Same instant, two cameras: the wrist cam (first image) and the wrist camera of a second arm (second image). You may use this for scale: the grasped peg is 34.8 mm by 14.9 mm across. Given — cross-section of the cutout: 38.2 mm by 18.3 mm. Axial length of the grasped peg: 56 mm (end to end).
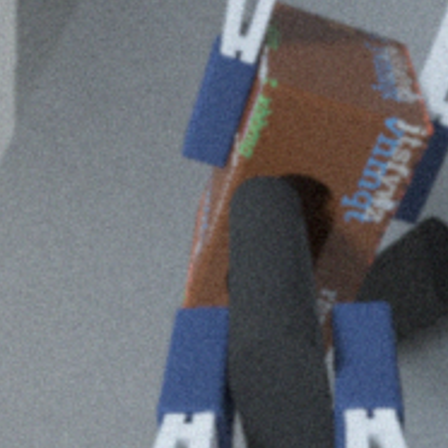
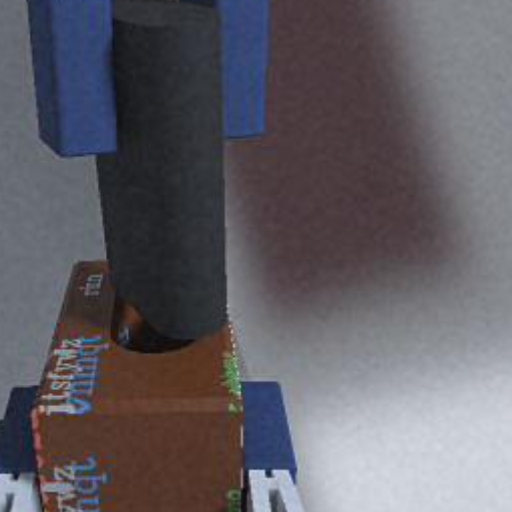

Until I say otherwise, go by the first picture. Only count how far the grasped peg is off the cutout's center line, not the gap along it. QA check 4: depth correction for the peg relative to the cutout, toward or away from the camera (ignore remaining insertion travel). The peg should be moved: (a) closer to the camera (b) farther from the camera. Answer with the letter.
b
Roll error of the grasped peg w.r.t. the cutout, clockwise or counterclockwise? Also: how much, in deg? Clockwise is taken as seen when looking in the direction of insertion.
Counterclockwise, 28°
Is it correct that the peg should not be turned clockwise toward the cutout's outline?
No
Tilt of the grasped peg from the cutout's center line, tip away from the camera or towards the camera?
Away
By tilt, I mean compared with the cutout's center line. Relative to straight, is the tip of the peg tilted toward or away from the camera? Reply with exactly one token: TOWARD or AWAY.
AWAY
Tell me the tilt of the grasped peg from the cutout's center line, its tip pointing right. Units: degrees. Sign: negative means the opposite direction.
-3
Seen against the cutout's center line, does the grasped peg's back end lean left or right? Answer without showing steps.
Right
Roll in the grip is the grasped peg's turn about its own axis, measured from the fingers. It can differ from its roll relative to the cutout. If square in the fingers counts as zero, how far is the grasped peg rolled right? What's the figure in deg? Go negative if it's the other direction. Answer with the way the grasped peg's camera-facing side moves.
-7
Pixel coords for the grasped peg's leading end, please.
(273, 247)
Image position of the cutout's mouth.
(280, 247)
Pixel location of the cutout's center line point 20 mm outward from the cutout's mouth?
(279, 302)
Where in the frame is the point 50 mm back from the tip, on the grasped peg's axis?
(285, 397)
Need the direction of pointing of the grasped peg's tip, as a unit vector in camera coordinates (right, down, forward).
[-0.06, -0.46, 0.89]
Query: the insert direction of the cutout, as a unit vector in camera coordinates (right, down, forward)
[0.00, -0.51, 0.86]
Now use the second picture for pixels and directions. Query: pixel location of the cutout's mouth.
(156, 308)
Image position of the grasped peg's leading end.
(165, 297)
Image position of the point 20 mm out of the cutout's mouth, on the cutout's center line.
(152, 218)
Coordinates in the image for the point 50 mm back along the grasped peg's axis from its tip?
(147, 47)
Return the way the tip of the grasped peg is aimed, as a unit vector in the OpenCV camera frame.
[0.07, 0.84, 0.54]
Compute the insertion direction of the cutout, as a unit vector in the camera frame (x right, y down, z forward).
[0.04, 0.88, 0.47]
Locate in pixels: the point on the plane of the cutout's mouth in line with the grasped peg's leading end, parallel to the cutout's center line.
(165, 311)
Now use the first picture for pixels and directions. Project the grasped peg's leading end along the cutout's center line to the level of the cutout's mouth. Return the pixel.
(273, 239)
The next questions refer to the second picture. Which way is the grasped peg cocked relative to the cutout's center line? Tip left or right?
Right
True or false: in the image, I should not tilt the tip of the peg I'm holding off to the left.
False
